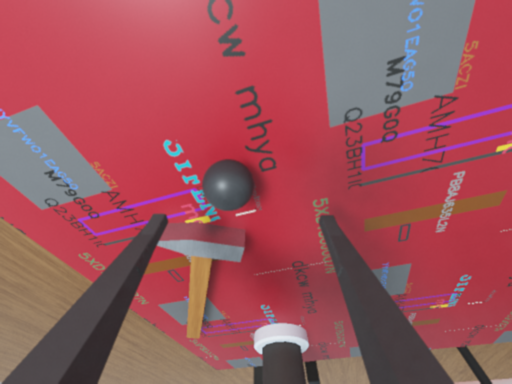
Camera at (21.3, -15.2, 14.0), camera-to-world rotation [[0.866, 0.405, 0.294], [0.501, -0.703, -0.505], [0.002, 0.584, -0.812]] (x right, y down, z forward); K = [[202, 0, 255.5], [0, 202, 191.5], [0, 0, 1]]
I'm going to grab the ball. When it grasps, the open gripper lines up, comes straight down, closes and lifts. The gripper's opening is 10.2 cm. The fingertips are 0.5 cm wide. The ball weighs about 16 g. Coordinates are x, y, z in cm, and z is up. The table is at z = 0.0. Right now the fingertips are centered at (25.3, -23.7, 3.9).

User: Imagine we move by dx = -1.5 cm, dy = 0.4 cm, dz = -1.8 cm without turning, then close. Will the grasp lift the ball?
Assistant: Yes

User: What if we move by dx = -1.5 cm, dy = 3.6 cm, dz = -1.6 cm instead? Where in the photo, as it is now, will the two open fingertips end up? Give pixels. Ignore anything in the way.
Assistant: (169, 155) and (332, 156)

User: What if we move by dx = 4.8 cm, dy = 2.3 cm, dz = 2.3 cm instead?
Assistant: (246, 249) and (417, 250)

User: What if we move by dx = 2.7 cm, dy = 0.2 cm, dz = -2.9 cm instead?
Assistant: (213, 203) and (336, 204)

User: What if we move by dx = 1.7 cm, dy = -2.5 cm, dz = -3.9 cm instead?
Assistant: (193, 213) and (304, 214)

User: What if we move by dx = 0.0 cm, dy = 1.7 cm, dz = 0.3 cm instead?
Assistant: (173, 204) and (338, 205)

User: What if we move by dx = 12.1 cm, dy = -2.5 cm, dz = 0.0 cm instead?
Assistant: (292, 283) and (403, 284)
